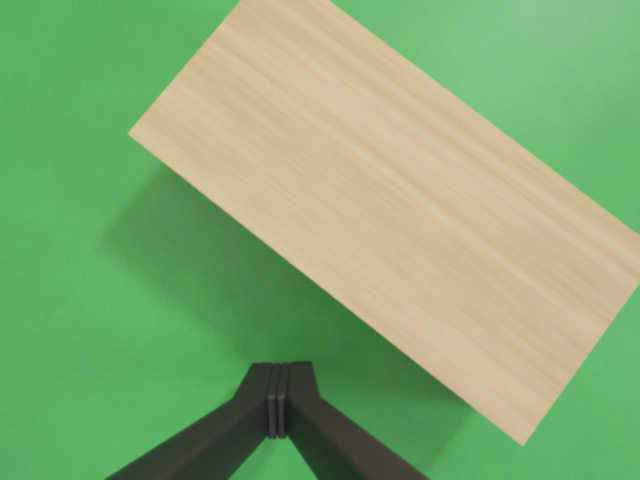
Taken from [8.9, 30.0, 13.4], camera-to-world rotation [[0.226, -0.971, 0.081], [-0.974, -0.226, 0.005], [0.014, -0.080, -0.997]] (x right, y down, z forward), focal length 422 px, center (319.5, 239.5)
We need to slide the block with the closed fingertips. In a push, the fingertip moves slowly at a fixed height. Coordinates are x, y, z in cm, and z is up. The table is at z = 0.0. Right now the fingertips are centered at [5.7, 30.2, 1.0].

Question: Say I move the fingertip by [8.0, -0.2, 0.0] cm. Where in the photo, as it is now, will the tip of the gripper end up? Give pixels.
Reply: [349, 117]

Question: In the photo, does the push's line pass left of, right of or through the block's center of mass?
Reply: Left of it

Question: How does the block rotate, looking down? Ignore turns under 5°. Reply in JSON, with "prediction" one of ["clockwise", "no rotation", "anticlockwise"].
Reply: {"prediction": "clockwise"}

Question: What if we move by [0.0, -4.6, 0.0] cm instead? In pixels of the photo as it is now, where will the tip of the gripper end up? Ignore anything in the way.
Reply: [438, 416]

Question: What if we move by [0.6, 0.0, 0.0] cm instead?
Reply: [287, 358]

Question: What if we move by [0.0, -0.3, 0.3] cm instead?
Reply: [291, 385]
